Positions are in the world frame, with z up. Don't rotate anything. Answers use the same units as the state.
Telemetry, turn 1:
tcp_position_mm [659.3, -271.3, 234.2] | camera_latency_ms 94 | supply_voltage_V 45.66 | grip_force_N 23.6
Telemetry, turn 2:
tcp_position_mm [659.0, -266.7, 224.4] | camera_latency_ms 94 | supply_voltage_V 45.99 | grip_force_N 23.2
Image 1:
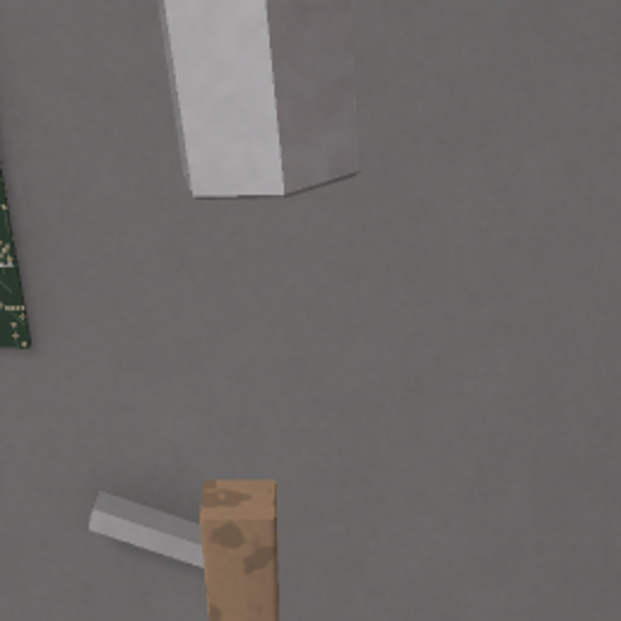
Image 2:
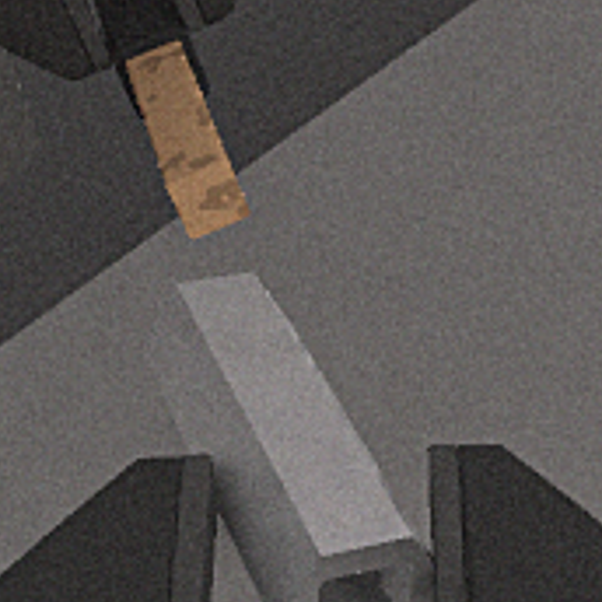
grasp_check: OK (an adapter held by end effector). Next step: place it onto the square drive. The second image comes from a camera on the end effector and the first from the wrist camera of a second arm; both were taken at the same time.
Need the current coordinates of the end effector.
[659.0, -266.7, 224.4]
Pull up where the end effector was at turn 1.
[659.3, -271.3, 234.2]
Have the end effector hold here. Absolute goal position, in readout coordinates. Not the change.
[659.0, -266.7, 224.4]
